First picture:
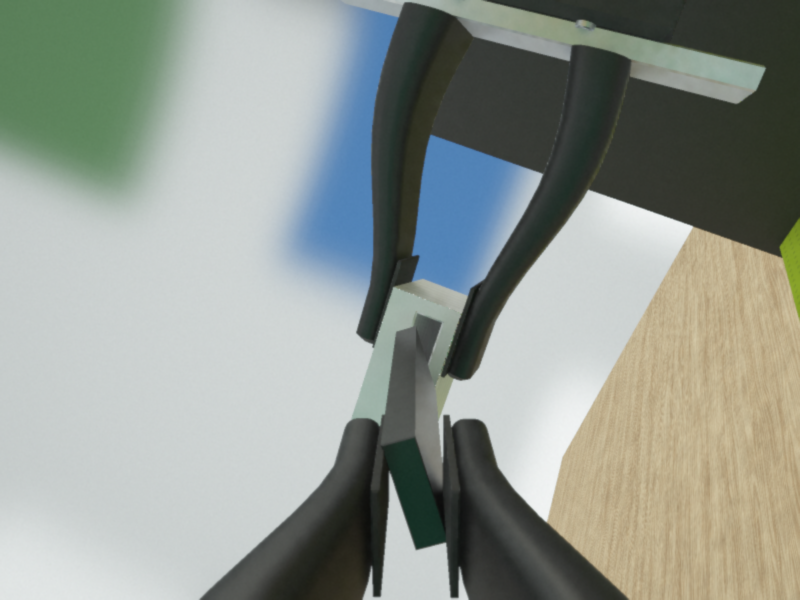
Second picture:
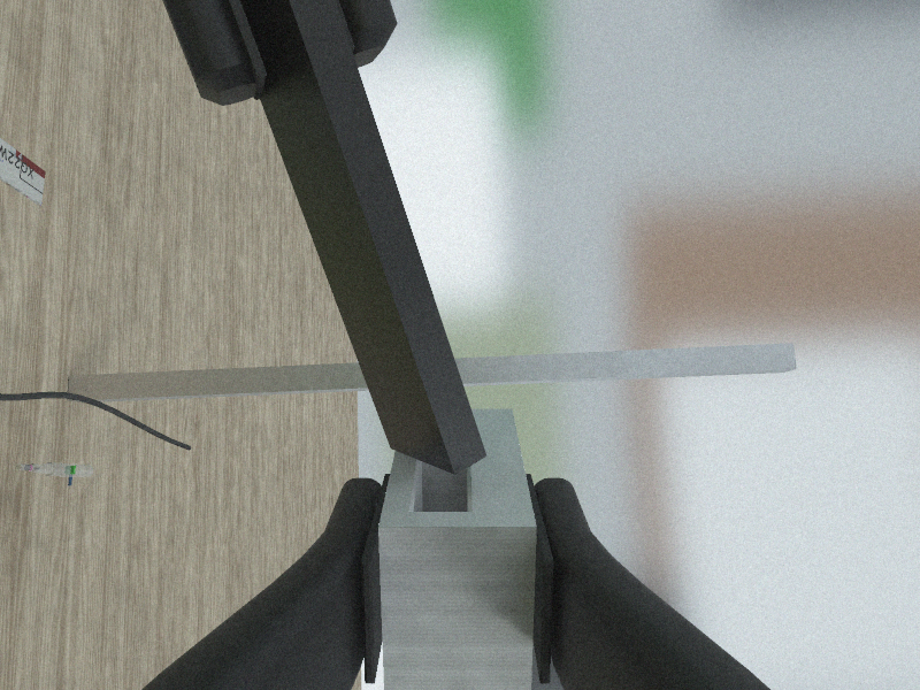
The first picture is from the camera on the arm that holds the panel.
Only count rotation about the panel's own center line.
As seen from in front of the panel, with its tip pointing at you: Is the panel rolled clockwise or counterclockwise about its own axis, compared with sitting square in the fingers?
Clockwise
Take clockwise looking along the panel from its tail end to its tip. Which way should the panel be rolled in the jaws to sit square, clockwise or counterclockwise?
Clockwise
